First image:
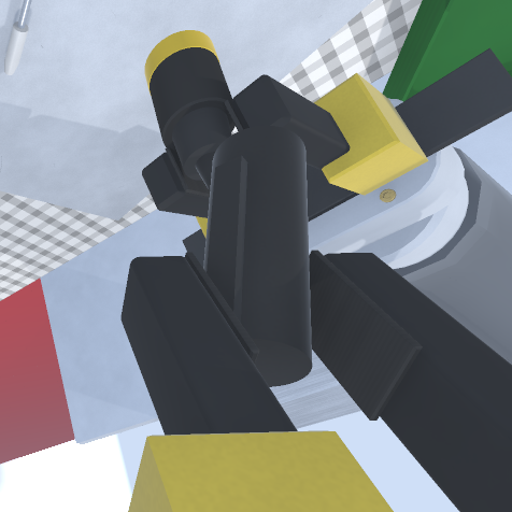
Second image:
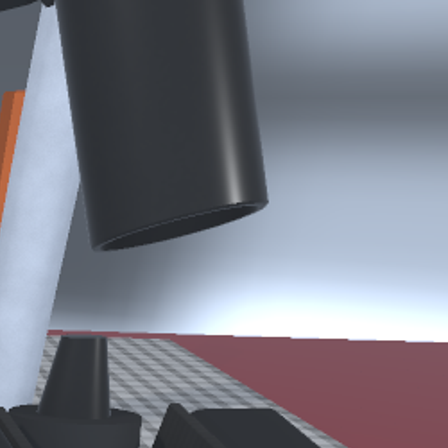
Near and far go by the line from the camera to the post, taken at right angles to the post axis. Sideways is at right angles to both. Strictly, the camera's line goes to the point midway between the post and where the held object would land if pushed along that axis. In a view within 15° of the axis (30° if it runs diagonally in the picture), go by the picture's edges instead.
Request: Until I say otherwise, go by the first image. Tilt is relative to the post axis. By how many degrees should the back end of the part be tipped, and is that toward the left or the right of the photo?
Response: 14°, toward the right.

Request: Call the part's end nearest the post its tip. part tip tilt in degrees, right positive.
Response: 14

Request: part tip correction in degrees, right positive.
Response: -14

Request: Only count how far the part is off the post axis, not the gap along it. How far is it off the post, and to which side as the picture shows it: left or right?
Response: 10.5 mm to the right

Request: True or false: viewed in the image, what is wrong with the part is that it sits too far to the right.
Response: True

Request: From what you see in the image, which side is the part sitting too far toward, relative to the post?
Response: The right

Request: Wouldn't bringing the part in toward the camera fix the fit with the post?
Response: No

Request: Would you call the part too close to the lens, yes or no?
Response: Yes

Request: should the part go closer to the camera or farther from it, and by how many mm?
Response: farther from the camera, 18.6 mm
